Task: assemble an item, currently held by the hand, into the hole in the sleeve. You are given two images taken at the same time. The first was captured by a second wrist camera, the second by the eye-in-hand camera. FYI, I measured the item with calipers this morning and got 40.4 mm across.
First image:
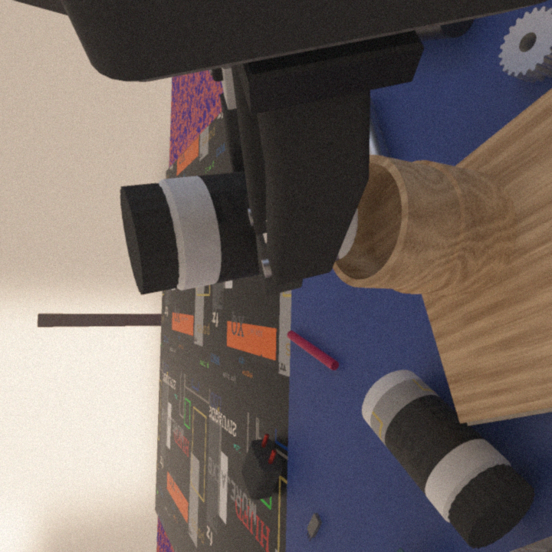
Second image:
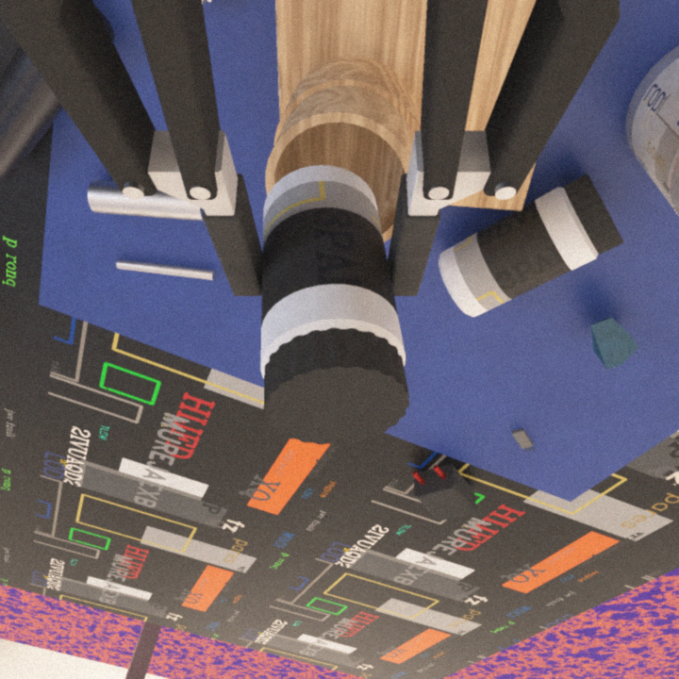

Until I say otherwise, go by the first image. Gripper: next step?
Tilt the item's tail end 13° toward the top of the picture, pivoting on its leading end. Move the item 6.6 mm toward the viewer. Then guide it straight in.
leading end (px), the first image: (332, 211)
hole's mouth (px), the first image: (361, 221)
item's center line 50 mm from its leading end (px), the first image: (220, 228)
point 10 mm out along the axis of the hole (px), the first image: (341, 219)
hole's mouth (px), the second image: (339, 189)
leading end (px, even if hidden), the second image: (320, 211)
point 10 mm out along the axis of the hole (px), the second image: (337, 202)
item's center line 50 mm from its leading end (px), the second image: (329, 315)
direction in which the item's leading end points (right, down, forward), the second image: [-0.08, -0.78, 0.63]
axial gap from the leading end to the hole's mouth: 10.4 mm
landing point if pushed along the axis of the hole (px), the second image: (323, 197)
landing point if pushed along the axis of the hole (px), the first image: (352, 214)
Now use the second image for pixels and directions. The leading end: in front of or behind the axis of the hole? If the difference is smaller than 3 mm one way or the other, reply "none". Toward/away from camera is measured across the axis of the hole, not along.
behind
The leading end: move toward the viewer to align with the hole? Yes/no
yes
